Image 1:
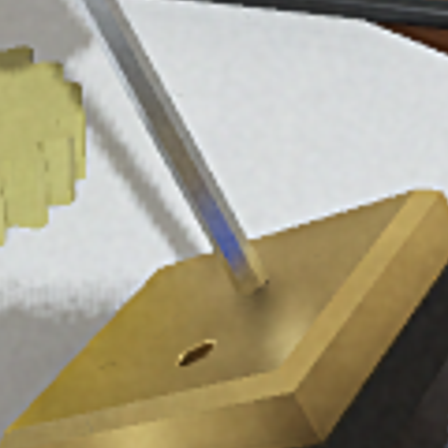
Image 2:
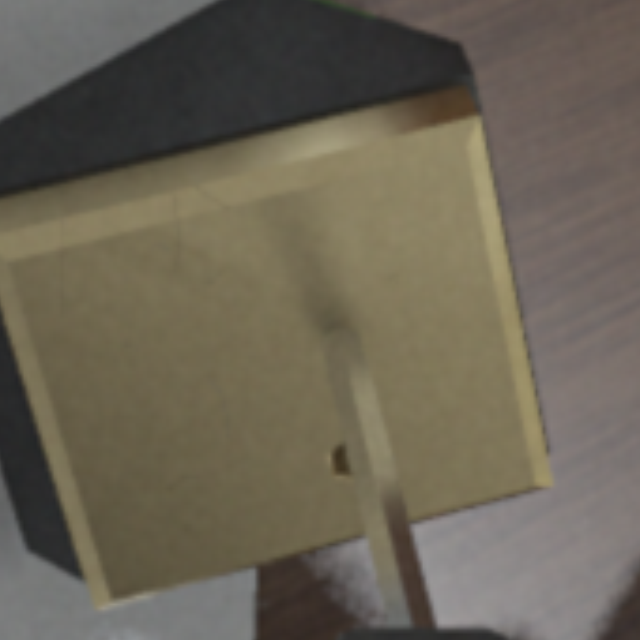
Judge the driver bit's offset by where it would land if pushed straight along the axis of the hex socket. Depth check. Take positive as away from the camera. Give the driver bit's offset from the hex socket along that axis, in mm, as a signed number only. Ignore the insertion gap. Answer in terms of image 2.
-9.4
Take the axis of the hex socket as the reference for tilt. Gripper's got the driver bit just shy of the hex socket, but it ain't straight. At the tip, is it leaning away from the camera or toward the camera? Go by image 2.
Away
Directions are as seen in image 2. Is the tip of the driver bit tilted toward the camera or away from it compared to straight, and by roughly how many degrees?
Away from the camera, 2°
